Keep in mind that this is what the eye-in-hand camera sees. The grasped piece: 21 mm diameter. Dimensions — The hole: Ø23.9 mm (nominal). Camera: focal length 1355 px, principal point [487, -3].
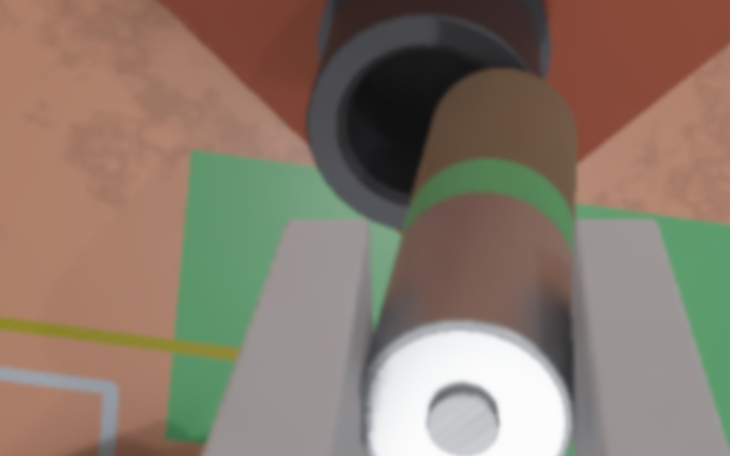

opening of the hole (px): [426, 128]
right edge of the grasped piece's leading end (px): [576, 140]
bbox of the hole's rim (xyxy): [345, 53, 507, 201]
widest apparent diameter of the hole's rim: 163 px
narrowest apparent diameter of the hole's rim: 147 px
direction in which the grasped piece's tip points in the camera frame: [0.07, -0.29, 0.95]
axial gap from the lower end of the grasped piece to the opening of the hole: 2.2 mm
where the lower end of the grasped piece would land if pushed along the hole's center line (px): [504, 129]
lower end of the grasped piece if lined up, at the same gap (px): [425, 135]

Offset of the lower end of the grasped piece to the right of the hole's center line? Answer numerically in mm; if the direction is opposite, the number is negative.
11.4

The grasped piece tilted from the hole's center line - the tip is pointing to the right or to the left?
right

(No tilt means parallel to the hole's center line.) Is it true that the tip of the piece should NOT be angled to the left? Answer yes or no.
no

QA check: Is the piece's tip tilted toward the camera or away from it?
The tip is tilted 2° away from the camera.

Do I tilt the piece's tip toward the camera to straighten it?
Yes.
